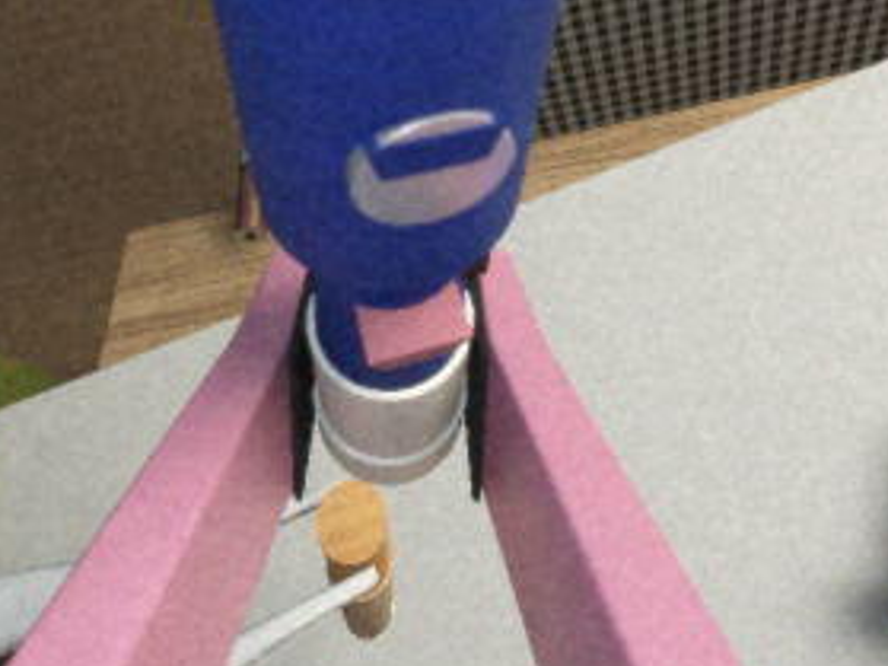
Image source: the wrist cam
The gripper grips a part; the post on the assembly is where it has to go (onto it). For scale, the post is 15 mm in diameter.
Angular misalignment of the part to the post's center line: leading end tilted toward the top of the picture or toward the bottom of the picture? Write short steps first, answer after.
Leading end at (390, 404)
50 mm back along its center line: (389, 224)
If it were straight, that would be at (389, 245)
The difference has a component of 21.9 px toward the top of the picture
At about 8.61 px/mm, that's 21.9 / 8.61 = 2.5 mm
Its rear end leans asin(2.5 / 50) = 3° that way, so its leading end points toward the bottom of the picture
=> Down
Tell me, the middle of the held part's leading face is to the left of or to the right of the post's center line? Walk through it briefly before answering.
Leading end at (390, 404), post at (351, 520)
Gap along the axis ≈ 59.1 mm
Pushed straight on, it lands at (391, 495)
Its miss has a component of 38.8 px to the right
Scale that way ≈ 4.75 px/mm
Offset = 38.8 / 4.75 = 8.2 mm
=> Right
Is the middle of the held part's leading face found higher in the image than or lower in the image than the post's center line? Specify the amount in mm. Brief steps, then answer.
Leading end at (390, 404), post at (351, 520)
Gap along the axis ≈ 59.1 mm
Pushed straight on, it lands at (391, 495)
Its miss has a component of 25.1 px toward the top of the picture
Scale that way ≈ 5.52 px/mm
Offset = 25.1 / 5.52 = 4.5 mm
=> 4.5 mm higher
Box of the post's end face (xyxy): [315, 479, 387, 563]
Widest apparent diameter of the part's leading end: 153 px
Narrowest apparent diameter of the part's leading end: 145 px
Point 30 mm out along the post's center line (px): (344, 484)
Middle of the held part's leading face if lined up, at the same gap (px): (335, 435)
